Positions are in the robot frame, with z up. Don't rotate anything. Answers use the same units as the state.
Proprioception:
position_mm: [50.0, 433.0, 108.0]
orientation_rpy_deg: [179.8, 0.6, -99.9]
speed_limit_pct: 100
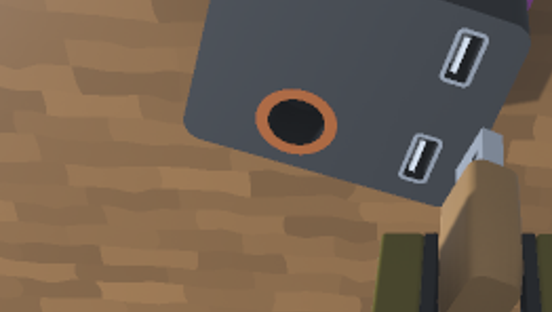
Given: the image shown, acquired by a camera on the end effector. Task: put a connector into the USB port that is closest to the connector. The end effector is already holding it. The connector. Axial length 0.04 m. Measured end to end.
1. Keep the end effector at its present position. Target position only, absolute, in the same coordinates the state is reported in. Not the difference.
[50.0, 433.0, 108.0]

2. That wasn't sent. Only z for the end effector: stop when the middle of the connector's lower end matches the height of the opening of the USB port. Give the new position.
[50.0, 433.0, 82.0]

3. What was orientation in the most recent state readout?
[179.8, 0.6, -99.9]
